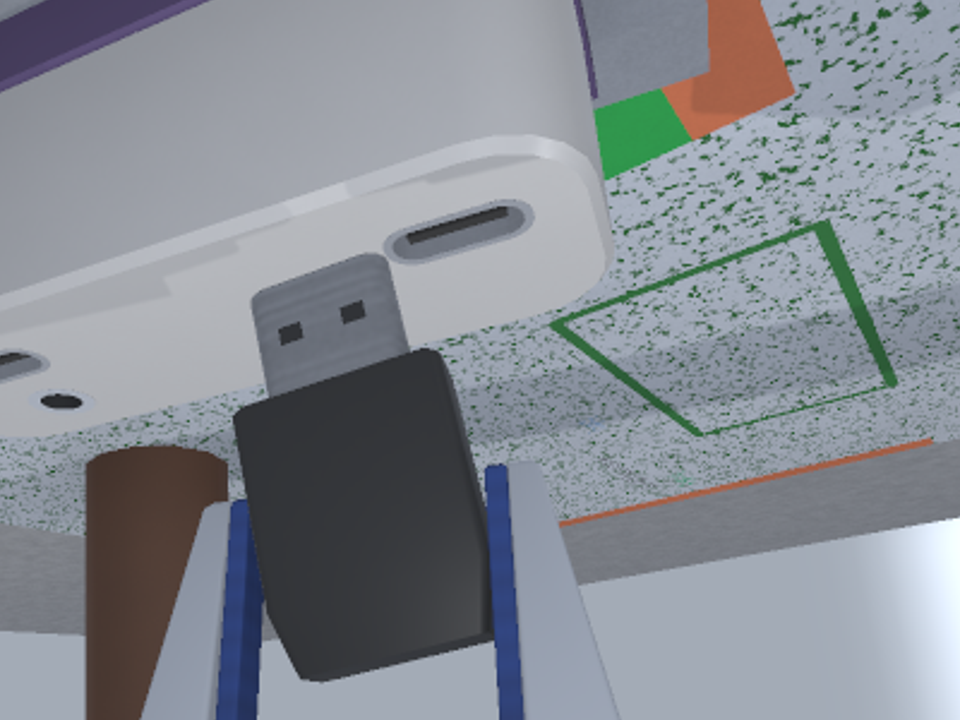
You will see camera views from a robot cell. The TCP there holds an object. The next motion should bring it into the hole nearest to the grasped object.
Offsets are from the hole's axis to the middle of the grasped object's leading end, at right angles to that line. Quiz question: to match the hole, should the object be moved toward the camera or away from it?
Away from it

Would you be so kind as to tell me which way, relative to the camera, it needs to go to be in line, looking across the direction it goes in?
Away from the camera

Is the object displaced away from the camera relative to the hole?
No

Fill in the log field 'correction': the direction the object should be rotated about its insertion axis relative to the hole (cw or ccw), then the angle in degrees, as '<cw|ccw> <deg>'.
ccw 6.3

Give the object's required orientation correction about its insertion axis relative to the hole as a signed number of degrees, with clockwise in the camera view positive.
-6.3°

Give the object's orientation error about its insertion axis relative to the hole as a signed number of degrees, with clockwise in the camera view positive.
6.3°

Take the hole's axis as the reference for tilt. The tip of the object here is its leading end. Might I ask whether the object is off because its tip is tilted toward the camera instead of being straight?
No

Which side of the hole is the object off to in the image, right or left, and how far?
Left, 14 mm

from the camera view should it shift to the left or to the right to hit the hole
to the right

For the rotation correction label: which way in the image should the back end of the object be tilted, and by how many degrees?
Left, 7.4°
